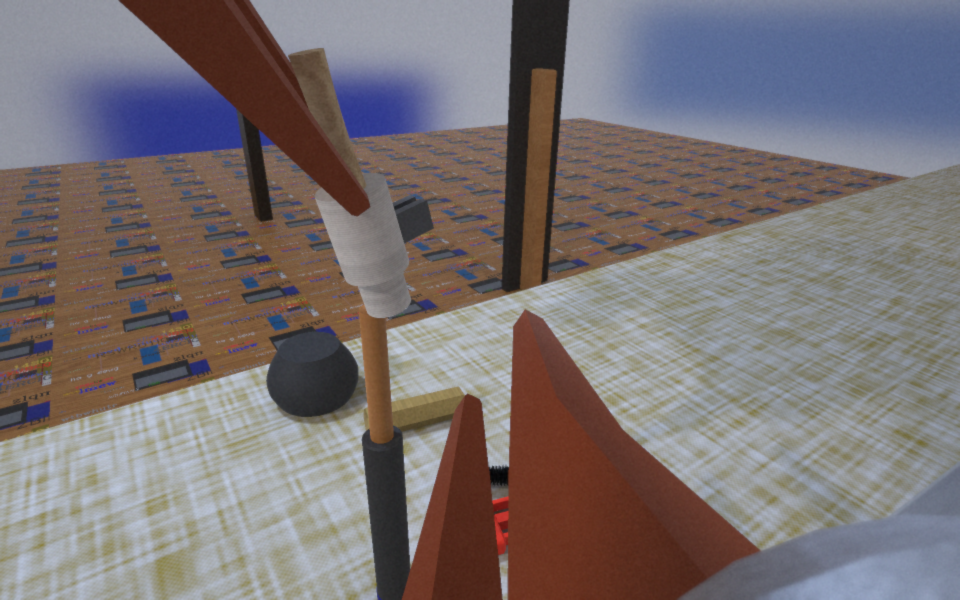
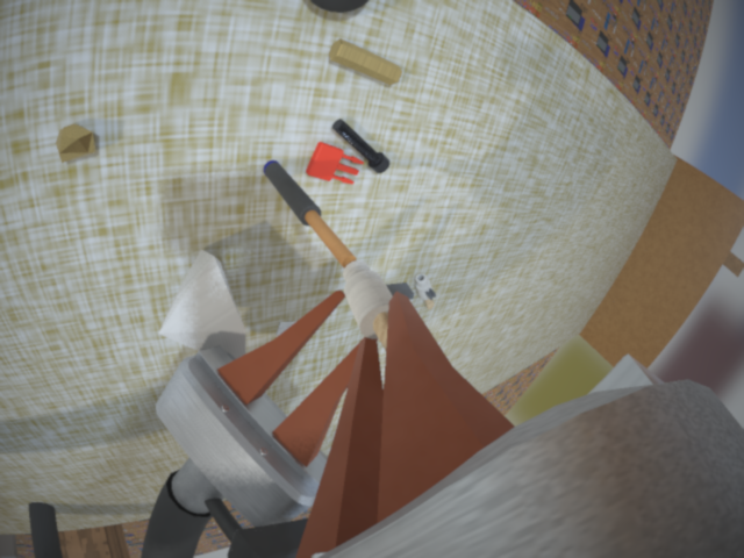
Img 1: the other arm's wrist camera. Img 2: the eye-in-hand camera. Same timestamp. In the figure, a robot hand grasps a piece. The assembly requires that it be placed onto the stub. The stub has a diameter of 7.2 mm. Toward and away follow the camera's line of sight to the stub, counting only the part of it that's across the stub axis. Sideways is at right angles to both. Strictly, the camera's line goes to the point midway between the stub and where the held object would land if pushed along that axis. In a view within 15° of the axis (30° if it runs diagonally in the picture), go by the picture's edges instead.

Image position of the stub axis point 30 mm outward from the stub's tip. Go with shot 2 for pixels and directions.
(385, 305)
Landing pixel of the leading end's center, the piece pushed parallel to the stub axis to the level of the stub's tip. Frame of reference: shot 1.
(389, 311)
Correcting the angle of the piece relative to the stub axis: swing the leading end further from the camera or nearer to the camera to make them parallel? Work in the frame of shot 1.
Nearer
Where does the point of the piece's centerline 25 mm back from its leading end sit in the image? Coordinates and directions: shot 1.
(361, 221)
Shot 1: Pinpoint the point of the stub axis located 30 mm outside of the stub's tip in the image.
(363, 202)
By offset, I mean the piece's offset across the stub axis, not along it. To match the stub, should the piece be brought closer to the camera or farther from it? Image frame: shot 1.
Farther
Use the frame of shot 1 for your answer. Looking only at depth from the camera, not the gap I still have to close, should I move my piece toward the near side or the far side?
Toward the far side.
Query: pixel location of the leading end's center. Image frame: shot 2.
(356, 271)
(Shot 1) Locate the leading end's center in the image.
(389, 305)
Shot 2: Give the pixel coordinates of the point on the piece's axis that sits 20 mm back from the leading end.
(369, 299)
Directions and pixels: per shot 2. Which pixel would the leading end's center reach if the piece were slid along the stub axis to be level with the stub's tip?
(354, 269)
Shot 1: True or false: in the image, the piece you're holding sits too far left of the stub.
False
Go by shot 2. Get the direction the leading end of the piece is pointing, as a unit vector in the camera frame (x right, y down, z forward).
[-0.31, -0.58, 0.75]
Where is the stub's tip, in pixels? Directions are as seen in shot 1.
(371, 308)
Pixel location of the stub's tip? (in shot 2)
(349, 262)
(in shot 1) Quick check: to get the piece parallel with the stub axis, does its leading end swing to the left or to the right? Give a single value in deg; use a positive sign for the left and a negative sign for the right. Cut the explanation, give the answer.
+13
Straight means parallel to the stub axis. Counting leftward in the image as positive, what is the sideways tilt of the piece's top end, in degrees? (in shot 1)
13°
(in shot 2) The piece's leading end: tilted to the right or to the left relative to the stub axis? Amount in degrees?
8° right
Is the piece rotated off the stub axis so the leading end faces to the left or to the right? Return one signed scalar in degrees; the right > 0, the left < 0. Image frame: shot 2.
+8
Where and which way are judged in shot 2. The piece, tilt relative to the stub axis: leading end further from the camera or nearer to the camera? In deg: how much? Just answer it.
10° further
